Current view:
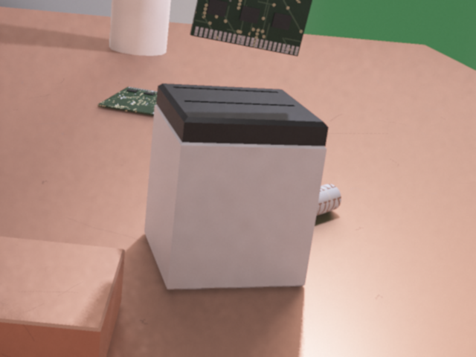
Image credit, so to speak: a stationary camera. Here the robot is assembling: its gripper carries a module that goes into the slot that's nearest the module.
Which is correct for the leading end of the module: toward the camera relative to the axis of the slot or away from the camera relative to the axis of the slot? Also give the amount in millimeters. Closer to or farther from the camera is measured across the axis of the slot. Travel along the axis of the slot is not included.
away, 4.6 mm
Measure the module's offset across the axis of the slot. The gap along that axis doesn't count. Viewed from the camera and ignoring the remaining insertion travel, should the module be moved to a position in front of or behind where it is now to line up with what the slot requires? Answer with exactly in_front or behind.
in_front
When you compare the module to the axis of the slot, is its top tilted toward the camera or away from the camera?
away
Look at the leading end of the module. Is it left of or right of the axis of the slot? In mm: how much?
left, 1.1 mm
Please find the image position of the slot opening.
[240, 103]
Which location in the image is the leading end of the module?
[244, 45]
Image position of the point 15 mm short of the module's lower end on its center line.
[253, 9]
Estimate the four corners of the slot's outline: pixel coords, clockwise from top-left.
[183, 100], [293, 105], [295, 106], [184, 101]
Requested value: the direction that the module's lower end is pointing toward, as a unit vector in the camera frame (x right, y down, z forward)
[-0.23, 0.93, 0.29]
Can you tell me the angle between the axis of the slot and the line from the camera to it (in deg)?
76.0°
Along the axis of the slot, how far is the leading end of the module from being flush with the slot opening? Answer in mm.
23.1 mm
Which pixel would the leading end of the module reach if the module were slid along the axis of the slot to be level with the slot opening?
[238, 100]
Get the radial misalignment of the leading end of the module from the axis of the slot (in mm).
4.8 mm
